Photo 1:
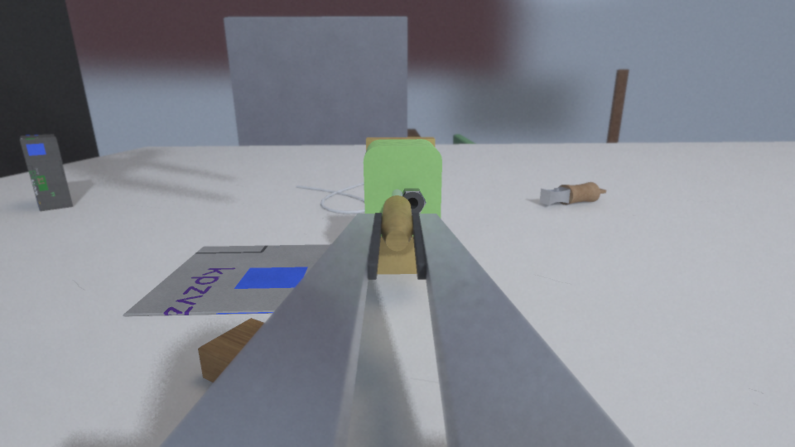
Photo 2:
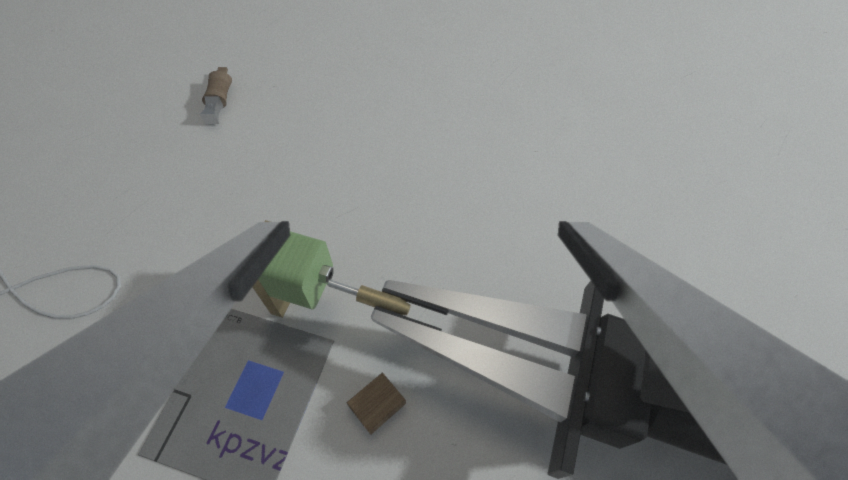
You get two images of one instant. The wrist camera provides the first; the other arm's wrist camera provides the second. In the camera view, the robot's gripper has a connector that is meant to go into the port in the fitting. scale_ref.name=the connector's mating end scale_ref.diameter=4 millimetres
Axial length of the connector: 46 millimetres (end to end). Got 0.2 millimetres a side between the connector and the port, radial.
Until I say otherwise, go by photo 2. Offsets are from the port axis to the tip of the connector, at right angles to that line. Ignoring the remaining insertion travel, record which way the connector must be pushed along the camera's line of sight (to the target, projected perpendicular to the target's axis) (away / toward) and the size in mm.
Away, 6.0 mm
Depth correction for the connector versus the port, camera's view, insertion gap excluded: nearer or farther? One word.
farther
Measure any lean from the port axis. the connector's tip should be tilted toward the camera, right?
no
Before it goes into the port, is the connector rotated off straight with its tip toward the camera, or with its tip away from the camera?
It's rotated with its tip toward the camera.
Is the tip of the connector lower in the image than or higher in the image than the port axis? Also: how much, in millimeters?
Lower, 3.9 mm
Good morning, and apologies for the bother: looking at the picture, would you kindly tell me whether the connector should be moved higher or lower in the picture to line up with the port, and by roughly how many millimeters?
Higher, by 3.9 mm
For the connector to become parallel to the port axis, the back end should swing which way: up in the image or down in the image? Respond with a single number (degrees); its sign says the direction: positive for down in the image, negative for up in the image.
-2
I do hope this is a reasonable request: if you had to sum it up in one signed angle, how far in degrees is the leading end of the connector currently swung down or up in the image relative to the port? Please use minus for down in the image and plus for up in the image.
+2°
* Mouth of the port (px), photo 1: (412, 203)
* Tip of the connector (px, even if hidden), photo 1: (397, 194)
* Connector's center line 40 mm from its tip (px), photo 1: (397, 232)
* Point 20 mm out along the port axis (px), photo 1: (415, 218)
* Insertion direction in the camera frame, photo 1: [-0.02, -0.30, 0.95]
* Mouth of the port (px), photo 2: (330, 275)
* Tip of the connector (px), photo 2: (328, 282)
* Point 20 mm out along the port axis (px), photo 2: (364, 285)
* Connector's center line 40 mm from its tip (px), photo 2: (397, 306)
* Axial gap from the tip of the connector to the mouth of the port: 2.0 mm
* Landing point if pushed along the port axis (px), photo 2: (324, 281)
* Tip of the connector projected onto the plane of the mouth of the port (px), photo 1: (396, 192)
